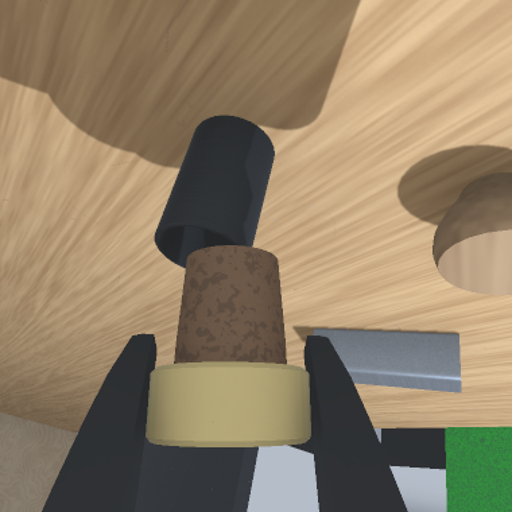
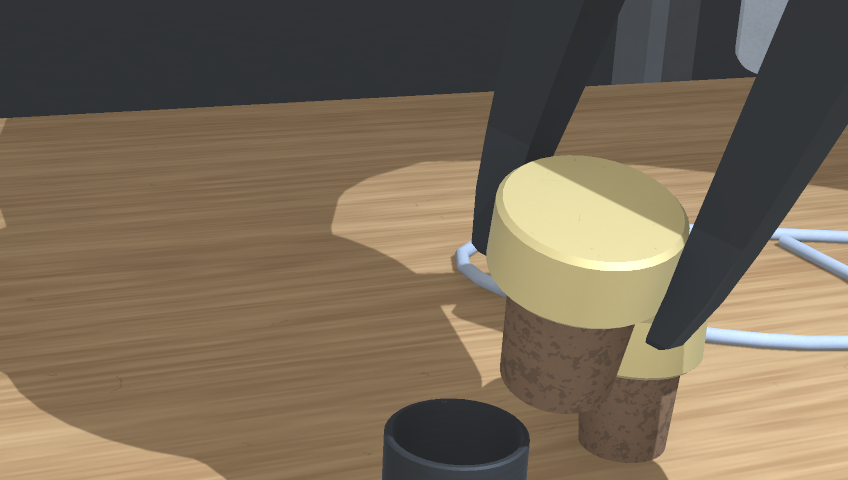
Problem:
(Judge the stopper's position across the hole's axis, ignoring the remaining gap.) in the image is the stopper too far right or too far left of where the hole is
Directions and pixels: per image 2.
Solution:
too far right
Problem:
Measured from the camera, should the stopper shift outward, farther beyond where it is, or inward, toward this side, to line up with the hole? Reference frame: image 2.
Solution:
Inward
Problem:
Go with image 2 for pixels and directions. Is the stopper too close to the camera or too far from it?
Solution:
Too far
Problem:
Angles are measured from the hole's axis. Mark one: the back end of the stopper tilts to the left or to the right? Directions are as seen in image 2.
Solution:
right
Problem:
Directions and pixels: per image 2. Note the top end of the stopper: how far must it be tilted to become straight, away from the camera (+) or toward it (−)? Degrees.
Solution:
15°
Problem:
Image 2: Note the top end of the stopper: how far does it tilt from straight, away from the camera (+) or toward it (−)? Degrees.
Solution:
-15°
